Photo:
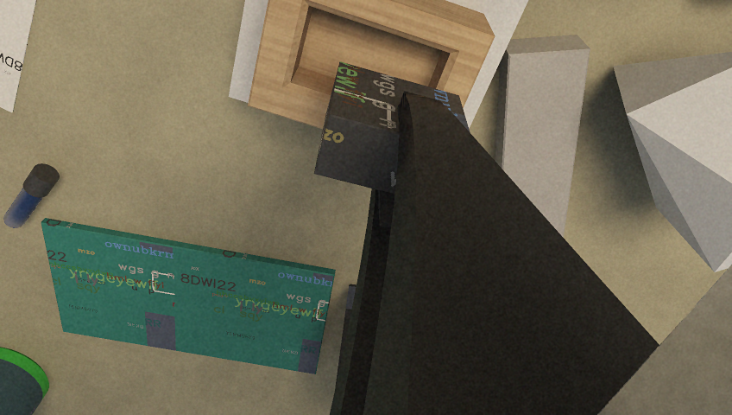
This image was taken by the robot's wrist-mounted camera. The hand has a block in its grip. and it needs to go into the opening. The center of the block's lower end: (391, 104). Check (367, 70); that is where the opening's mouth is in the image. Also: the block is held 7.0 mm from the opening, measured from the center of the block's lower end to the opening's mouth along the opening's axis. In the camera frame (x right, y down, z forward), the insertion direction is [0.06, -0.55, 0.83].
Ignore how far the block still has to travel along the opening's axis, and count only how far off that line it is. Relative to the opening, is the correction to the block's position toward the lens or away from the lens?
Toward the lens
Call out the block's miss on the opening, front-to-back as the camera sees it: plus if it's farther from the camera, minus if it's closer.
+6.8 mm
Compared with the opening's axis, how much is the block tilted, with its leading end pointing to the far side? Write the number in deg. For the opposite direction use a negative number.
-1
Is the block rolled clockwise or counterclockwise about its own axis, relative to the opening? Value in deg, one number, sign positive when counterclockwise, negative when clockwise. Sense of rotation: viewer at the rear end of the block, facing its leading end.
1
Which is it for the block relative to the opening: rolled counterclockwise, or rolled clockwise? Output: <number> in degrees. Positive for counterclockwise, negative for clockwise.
1
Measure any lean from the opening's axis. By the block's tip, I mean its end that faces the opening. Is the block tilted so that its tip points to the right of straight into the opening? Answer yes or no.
no
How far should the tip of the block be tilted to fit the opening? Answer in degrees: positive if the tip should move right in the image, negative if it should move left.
+2°
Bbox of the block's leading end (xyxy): [326, 60, 459, 143]
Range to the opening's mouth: 16.2 cm
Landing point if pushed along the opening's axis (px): (392, 95)
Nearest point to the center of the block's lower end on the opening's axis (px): (366, 78)
